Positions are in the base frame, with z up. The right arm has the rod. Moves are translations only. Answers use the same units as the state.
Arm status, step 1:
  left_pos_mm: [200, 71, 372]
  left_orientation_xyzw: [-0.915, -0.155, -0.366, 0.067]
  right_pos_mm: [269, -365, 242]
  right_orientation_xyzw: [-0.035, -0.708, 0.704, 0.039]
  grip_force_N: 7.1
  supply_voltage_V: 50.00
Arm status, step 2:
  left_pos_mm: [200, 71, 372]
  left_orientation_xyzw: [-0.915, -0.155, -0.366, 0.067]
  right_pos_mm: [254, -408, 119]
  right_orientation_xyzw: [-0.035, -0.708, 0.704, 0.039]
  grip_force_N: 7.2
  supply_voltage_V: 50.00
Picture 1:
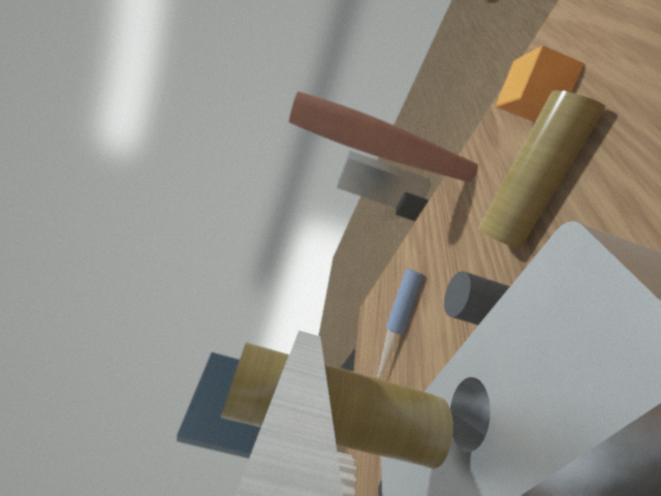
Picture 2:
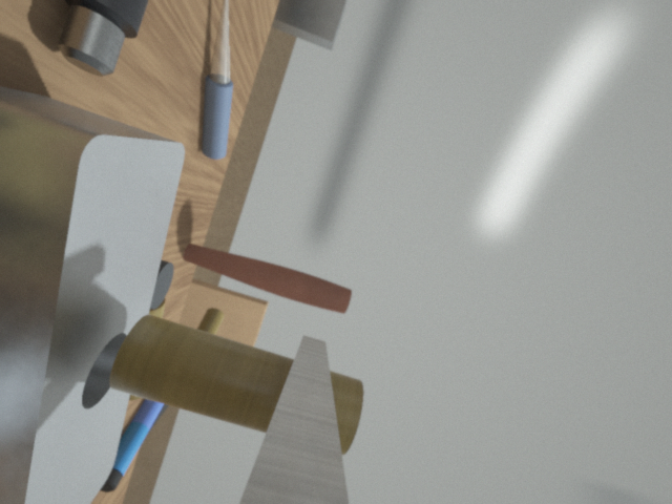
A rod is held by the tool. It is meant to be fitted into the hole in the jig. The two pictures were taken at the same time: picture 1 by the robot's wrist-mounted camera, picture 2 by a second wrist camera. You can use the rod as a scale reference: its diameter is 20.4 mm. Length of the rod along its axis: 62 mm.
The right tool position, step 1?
[269, -365, 242]
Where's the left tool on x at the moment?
200 mm
